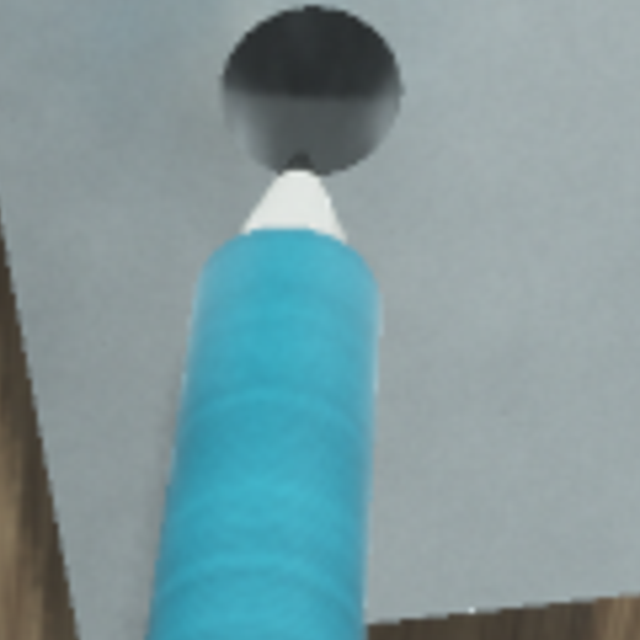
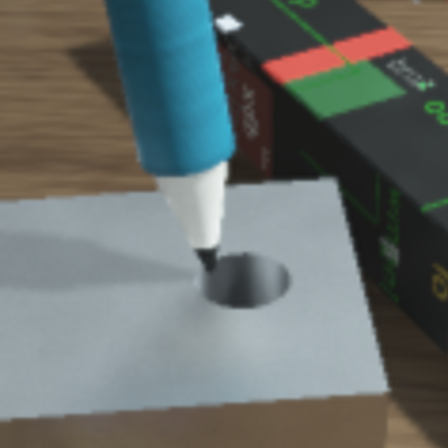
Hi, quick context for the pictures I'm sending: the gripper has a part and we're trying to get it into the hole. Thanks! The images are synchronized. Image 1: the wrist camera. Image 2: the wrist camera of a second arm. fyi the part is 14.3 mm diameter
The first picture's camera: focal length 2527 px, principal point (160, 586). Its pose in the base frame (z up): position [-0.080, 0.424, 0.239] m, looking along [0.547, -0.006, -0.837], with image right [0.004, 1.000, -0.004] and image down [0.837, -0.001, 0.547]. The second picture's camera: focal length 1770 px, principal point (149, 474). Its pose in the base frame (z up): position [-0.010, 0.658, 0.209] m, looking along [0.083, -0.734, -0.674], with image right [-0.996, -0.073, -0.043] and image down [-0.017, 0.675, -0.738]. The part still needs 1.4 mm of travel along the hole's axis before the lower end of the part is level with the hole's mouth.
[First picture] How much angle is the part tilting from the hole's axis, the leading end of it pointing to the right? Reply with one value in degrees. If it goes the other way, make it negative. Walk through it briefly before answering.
Leading end at (301, 158)
50 mm back along its center line: (262, 565)
If it were straight, that would be at (333, 469)
The difference has a component of 83.2 px to the left
At about 15.15 px/mm, that's 83.2 / 15.15 = 5.5 mm
Its back end leans asin(5.5 / 50) = 6° that way, so its leading end points to the right
Final answer: 6
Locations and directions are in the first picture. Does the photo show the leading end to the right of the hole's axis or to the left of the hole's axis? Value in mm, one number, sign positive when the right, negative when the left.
-1.4
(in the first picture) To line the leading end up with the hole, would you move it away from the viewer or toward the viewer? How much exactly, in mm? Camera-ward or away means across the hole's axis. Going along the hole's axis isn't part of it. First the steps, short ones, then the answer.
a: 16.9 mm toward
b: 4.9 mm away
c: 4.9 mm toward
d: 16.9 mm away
The first picture: leading end at (301, 158), hole at (310, 93)
The second picture: leading end at (210, 269), hole at (243, 280)
Let g be the gap along the axis, d the offset away from the first picture's camera, and s the offset to the right in the first picture
s ≈ -1.4 mm
In the first picture it looks 5.1 mm out along the axis: 0.38 g + 0.93 d + 0.01 s = 5.1
In the second picture it looks 1.7 mm out along the axis: 0.81 g - 0.05 d - 0.59 s = 1.7
Solving: g = 1.4 mm, d = 4.9 mm
Final answer: c
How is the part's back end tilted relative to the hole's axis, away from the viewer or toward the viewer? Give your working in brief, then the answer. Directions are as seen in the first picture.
If it were straight, the part would be seen about 24° from end-on
It's seen about 33° from end-on
Its back end leans 33 - 24 = 9° away from the viewer, so its leading end points toward the viewer
Final answer: Away
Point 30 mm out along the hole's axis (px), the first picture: (330, 255)
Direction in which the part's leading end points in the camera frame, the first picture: [0.09, -0.67, 0.74]
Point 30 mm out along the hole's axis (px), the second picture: (241, 112)
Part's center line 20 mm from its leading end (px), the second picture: (187, 155)
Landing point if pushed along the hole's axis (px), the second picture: (210, 277)
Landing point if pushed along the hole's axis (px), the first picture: (300, 151)
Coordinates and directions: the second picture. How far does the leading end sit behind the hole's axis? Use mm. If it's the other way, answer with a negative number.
1.0
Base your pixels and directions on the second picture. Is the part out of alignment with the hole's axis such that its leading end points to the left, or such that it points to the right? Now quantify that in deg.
9 degrees right
